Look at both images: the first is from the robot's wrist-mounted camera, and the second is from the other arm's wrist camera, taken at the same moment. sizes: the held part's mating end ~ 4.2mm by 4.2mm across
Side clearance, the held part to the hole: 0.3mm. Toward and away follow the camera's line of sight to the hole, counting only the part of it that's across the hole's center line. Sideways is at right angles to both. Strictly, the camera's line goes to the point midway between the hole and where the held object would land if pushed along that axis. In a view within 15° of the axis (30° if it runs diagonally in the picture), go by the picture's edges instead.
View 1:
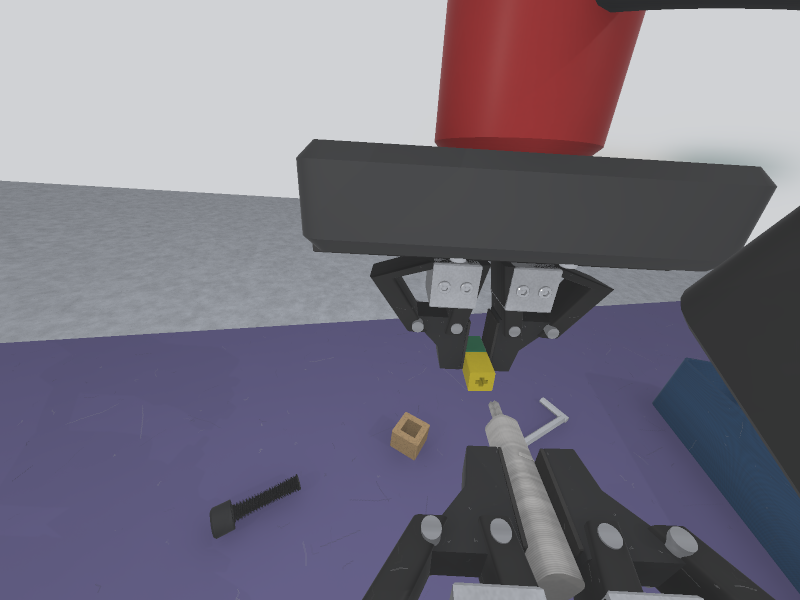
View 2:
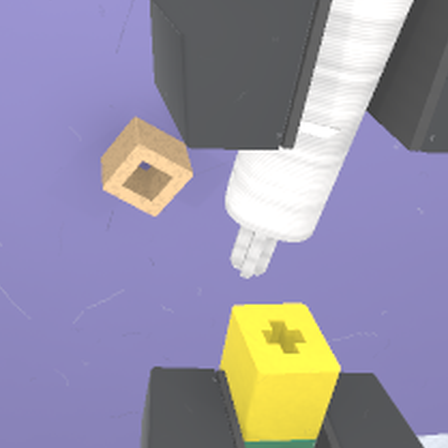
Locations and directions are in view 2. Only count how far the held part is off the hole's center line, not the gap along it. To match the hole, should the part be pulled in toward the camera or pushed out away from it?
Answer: Pulled in

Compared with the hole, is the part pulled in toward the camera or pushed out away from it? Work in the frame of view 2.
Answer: Pushed out

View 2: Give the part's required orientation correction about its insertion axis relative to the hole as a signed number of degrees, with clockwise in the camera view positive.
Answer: -26°

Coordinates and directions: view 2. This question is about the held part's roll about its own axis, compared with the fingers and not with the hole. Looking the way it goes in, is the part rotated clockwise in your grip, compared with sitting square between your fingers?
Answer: Yes

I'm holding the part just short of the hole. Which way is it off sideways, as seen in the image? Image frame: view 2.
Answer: Left.

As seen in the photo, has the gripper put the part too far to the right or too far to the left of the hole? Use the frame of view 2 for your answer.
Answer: It has put it too far to the left.

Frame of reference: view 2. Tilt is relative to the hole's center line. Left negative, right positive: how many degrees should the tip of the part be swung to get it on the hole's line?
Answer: 5°

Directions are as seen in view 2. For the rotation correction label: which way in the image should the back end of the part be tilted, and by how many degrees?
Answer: Left, 5°

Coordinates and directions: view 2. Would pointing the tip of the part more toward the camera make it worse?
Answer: No

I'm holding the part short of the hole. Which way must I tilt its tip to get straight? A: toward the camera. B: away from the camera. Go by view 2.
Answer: A

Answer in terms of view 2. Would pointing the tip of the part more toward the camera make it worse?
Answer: No
